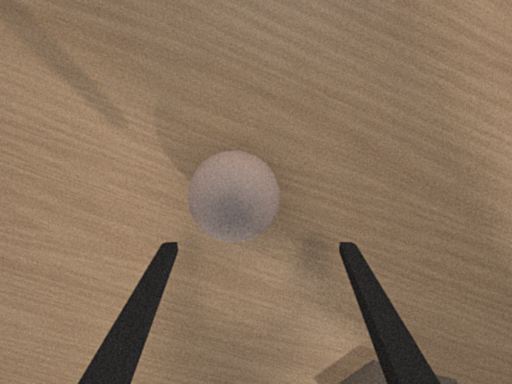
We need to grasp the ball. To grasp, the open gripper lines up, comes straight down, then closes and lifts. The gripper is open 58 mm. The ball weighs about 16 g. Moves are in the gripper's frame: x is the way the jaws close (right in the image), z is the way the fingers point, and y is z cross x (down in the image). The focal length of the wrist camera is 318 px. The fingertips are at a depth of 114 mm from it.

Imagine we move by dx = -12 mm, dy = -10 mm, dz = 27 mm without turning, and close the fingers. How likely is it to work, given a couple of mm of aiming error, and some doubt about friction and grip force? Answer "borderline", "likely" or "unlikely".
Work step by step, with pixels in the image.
Open fingertips: (160, 188) and (297, 188)
Their height above the table: 13 mm
Way in: clear.
The fingers overlap it by 24 mm from their tips.
Width at the pads: 36 mm
Once gripped, the pads press on it head-on.
Weight: about 16 g
Center of mass: (234, 196), 1 mm horizontally from the middle of where it's gripped
The pads can hold that.
Answer: likely
